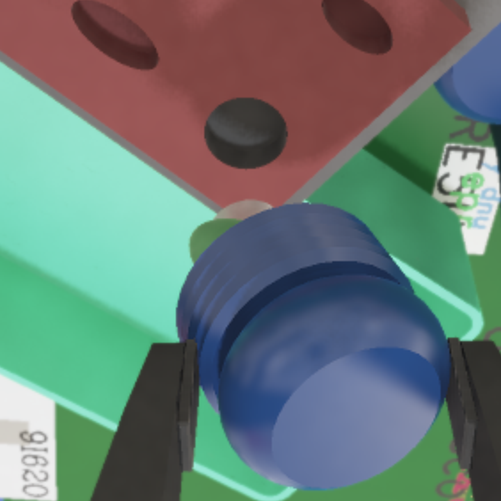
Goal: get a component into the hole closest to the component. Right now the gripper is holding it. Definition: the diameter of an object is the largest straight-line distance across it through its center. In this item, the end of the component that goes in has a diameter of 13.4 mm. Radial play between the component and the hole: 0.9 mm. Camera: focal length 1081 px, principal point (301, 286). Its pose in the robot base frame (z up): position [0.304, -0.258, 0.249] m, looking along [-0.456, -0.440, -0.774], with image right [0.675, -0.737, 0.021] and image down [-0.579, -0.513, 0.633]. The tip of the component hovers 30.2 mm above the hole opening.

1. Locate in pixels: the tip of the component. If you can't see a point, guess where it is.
(242, 233)

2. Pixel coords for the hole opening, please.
(245, 134)

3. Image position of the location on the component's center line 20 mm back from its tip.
(286, 305)

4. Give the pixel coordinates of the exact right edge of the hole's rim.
(287, 135)

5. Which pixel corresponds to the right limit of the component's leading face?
(279, 227)

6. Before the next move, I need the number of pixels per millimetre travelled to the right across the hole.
5.5

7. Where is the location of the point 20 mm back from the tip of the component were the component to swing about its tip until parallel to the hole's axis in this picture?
(239, 314)

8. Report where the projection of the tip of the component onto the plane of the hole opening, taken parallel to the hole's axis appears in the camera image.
(246, 136)

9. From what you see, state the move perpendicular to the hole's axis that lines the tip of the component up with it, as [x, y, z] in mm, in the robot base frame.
[0.3, 0.3, 0.0]

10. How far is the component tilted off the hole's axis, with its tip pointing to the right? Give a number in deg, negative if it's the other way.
-20

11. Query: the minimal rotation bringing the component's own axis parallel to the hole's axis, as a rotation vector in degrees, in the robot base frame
[-14, -15, 0]

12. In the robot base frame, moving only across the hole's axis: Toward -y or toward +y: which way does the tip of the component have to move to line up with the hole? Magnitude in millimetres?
0.3 mm +y

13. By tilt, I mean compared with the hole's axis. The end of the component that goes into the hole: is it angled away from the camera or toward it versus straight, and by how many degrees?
Away from the camera, 3°
